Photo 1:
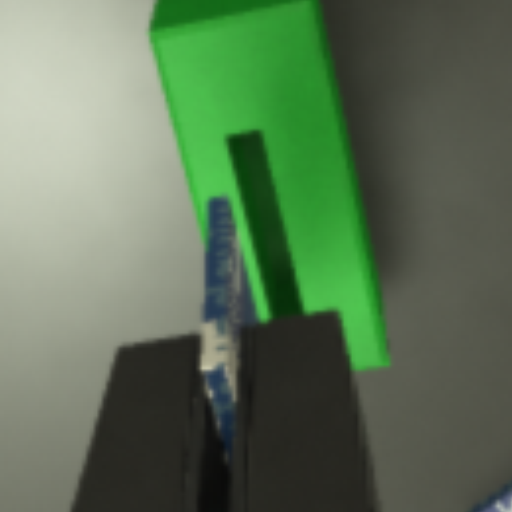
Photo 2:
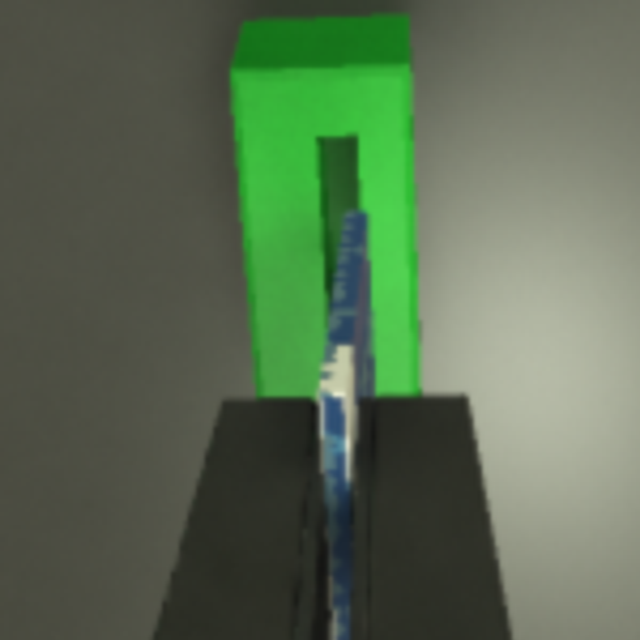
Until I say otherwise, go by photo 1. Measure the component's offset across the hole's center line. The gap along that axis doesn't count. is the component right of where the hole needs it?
no
